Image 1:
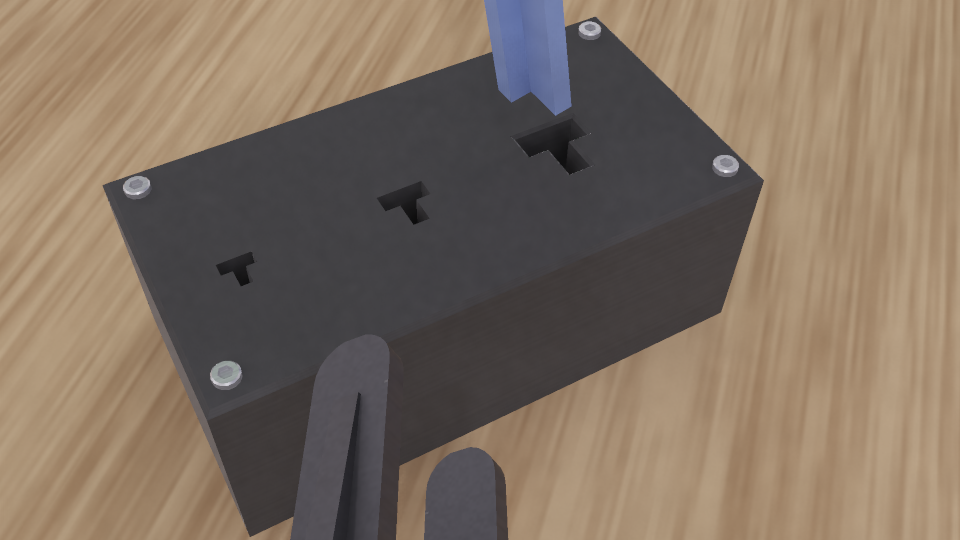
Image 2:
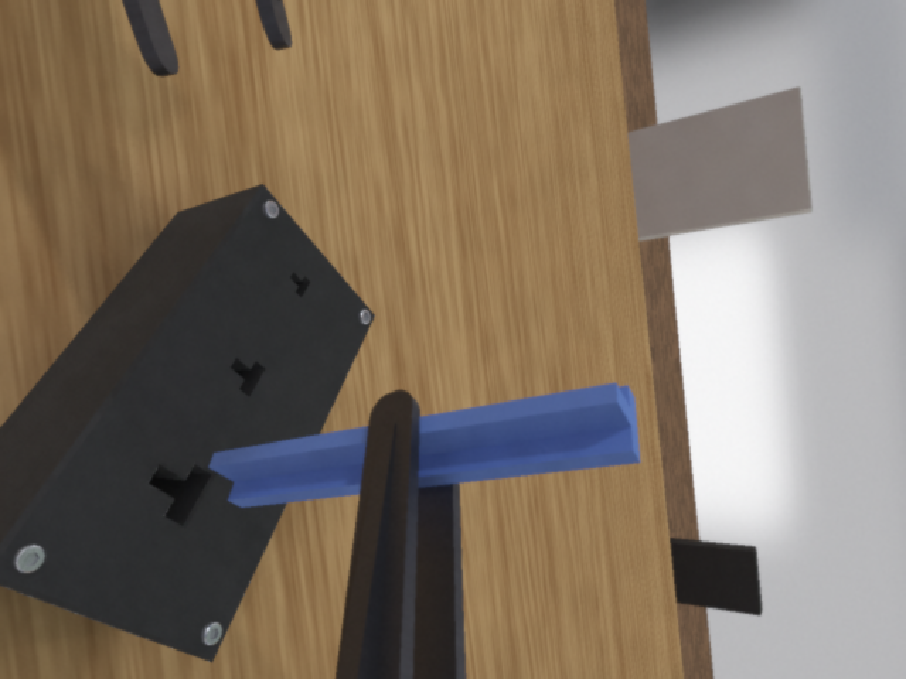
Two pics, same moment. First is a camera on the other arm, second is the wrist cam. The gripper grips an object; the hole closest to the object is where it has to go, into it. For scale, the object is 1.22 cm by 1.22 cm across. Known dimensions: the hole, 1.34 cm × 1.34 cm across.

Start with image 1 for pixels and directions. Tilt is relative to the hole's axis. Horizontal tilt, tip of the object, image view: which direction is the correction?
Left
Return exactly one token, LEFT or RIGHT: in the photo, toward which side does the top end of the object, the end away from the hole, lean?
LEFT
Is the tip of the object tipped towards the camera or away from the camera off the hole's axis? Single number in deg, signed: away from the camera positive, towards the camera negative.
6
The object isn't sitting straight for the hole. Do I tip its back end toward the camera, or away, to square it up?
Away
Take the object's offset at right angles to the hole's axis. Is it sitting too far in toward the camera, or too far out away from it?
Too far in toward the camera
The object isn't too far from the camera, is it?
No, it isn't.
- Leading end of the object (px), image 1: (544, 92)
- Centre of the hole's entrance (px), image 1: (561, 146)
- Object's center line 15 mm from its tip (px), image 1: (537, 29)
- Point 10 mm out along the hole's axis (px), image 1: (565, 107)
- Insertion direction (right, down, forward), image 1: [-0.01, 0.64, 0.77]
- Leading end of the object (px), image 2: (231, 471)
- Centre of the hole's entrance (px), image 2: (178, 487)
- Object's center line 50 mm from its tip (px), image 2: (418, 443)
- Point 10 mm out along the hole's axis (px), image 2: (204, 489)
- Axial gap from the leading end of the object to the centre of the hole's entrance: 15.6 mm
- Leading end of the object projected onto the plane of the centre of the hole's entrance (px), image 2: (190, 468)
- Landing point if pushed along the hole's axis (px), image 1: (539, 154)
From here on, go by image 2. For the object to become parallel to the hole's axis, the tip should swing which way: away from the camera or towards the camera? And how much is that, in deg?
Away, 4°
